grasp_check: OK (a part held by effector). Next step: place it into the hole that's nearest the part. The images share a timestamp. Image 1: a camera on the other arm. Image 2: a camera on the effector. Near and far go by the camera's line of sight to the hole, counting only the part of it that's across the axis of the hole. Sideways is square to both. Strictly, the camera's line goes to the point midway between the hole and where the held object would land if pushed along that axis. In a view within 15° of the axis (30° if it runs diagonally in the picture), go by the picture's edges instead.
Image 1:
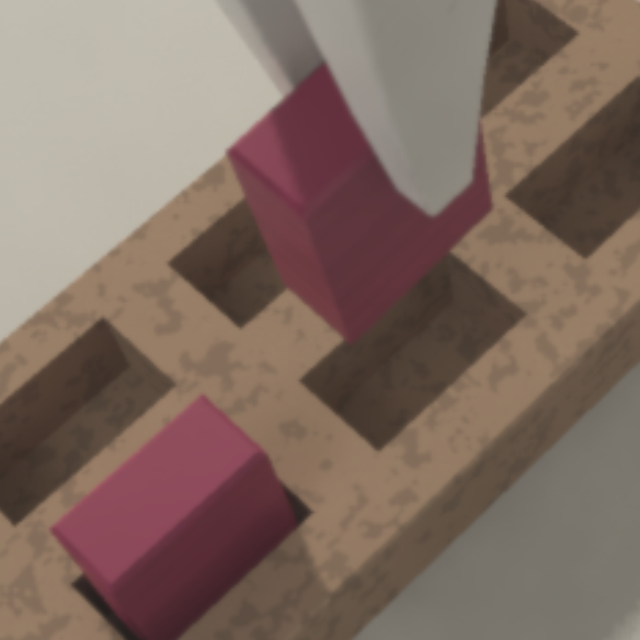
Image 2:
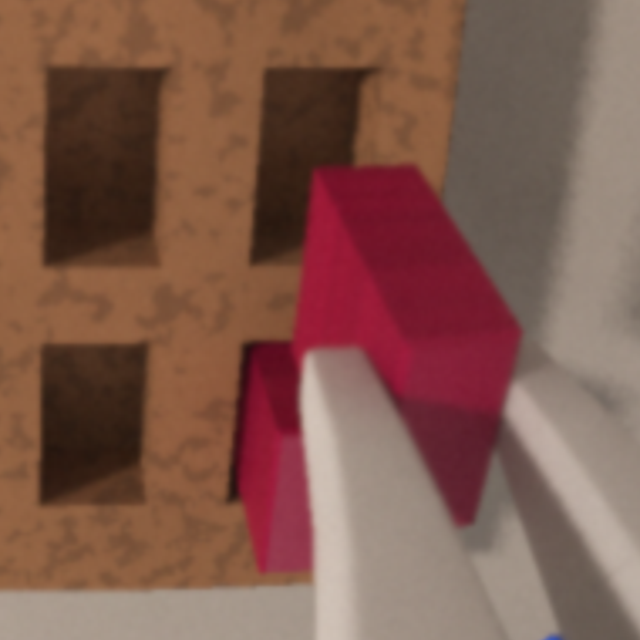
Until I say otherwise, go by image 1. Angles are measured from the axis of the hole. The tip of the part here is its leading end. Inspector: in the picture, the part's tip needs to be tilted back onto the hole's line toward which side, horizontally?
Left
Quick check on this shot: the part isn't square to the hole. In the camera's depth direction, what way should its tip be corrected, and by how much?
Toward the camera, 6°
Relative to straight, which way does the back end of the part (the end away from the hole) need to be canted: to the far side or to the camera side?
Far side
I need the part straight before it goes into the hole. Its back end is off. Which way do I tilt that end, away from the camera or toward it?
Away from the camera.
